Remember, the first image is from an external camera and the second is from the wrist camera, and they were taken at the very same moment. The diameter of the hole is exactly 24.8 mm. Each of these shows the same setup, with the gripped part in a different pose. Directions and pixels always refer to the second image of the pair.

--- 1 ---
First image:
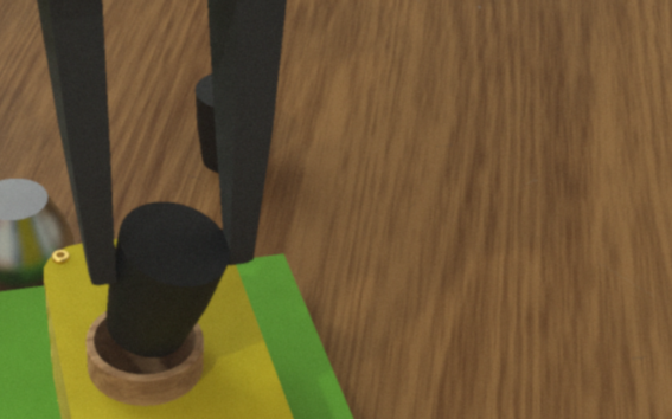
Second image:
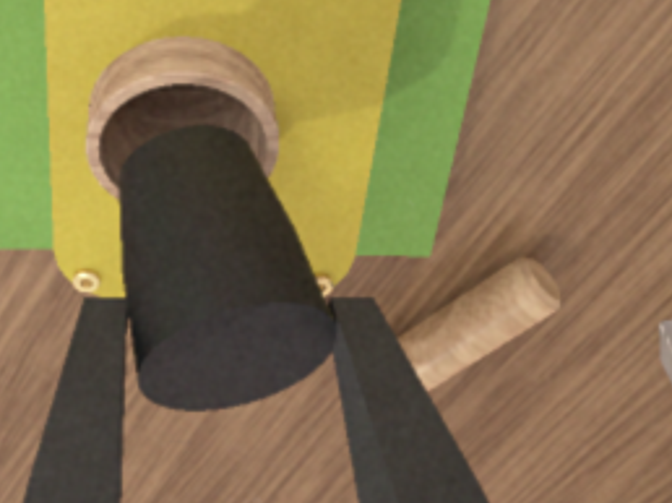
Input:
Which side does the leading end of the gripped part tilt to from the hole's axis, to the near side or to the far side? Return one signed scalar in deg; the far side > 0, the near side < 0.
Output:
-11
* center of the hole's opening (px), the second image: [182, 150]

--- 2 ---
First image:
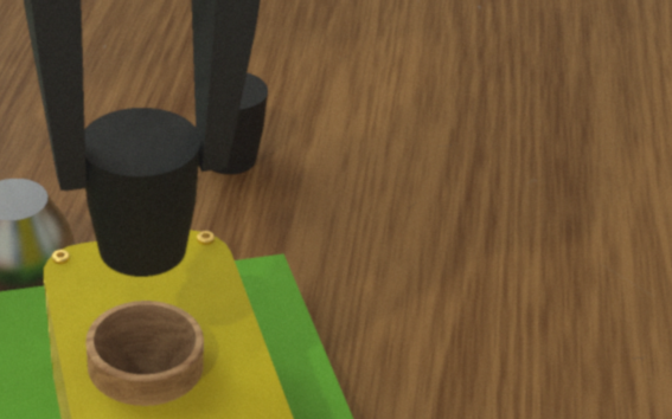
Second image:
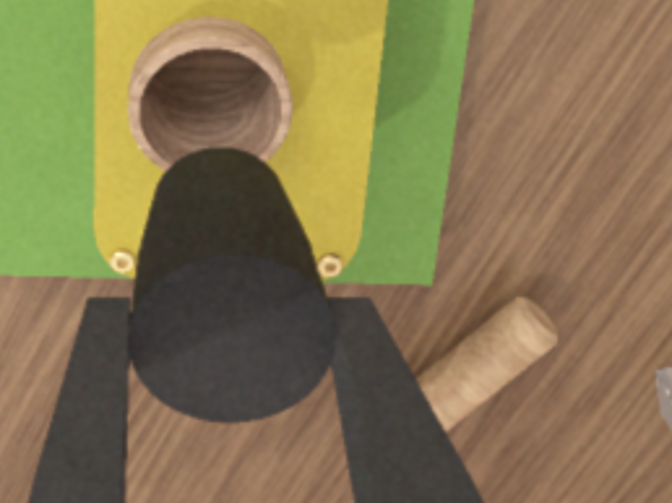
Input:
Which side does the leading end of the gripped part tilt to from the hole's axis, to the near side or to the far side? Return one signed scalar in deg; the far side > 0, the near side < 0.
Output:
0
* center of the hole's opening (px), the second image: [210, 112]

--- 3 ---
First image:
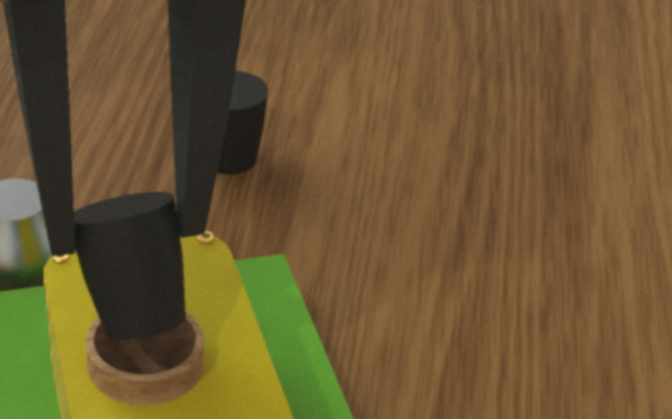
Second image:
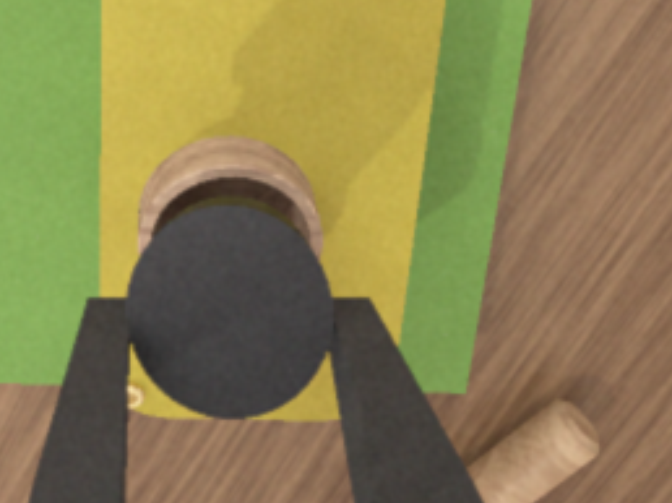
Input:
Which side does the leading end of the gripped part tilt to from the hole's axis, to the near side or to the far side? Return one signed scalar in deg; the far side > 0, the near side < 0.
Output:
27
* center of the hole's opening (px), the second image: [230, 246]

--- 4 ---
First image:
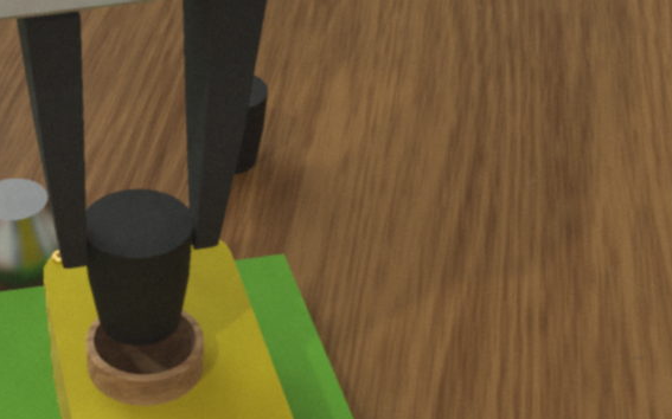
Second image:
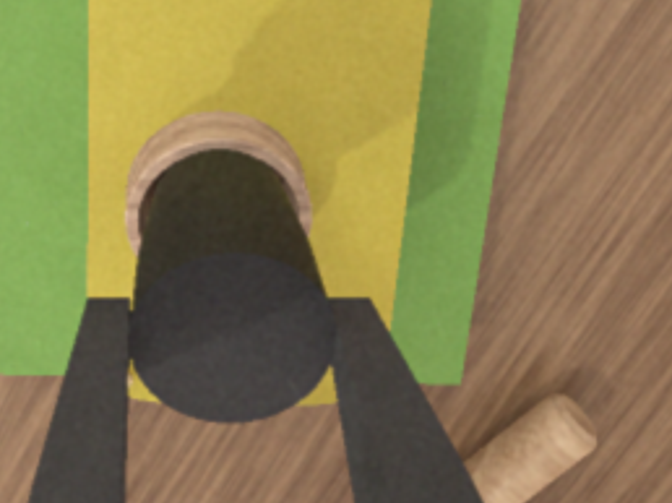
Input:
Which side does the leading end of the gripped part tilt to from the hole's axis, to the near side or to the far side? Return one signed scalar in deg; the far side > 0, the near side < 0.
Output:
0
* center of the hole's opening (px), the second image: [218, 221]
